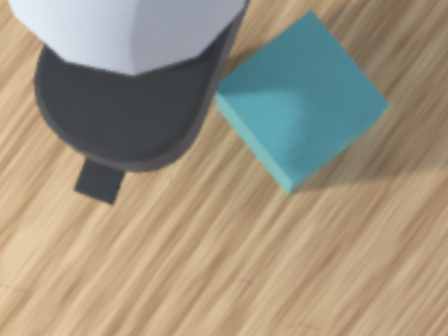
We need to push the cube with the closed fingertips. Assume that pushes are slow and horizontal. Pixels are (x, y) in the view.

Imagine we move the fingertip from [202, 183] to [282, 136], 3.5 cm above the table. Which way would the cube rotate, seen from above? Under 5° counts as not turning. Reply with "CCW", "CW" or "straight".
CCW
